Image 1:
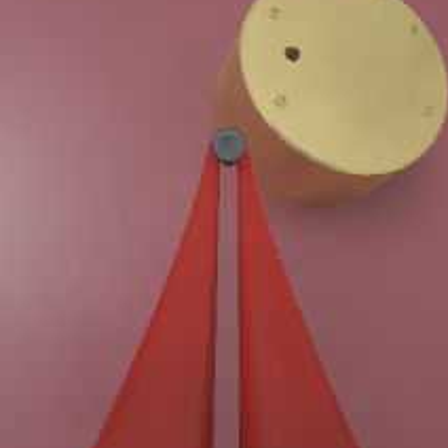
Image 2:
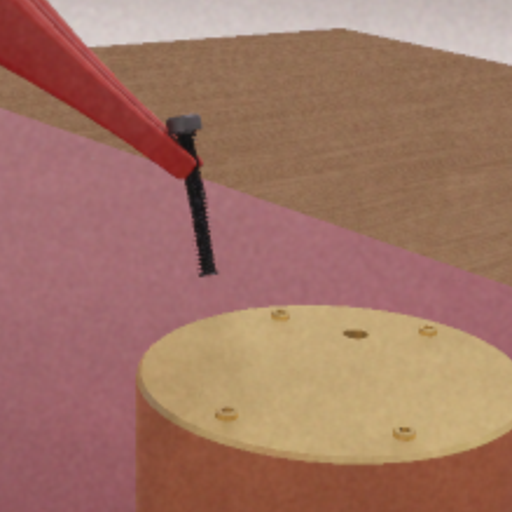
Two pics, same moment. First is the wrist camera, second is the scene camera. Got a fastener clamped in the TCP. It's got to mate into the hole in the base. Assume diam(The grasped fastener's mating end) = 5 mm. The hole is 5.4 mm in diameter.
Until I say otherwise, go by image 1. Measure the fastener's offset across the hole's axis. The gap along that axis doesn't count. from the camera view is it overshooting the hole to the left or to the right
to the left
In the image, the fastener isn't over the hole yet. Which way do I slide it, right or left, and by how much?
Right, 21 mm
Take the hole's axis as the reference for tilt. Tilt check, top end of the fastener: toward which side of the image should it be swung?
Right
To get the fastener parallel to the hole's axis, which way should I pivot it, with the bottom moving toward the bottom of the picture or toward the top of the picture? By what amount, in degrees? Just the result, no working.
Down, 14°
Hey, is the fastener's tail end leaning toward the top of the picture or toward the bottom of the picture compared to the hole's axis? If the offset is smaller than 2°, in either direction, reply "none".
Down
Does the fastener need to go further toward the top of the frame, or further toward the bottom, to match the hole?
Further toward the top
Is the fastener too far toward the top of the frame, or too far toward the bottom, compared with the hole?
Too far toward the bottom
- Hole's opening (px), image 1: (292, 53)
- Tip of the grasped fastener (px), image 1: (228, 158)
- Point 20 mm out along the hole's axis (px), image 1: (314, 20)
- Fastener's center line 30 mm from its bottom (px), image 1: (228, 147)
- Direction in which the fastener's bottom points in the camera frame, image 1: [0.01, 0.20, 0.98]
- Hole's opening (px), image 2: (355, 334)
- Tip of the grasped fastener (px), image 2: (209, 275)
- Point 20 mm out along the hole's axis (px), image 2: (362, 240)
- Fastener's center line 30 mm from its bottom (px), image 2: (186, 140)
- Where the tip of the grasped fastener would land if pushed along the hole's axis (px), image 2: (209, 283)
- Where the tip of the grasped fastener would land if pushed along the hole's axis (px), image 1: (227, 160)
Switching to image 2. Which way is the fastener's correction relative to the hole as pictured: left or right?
Right
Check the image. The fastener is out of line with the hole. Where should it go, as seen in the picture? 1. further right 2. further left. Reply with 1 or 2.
1
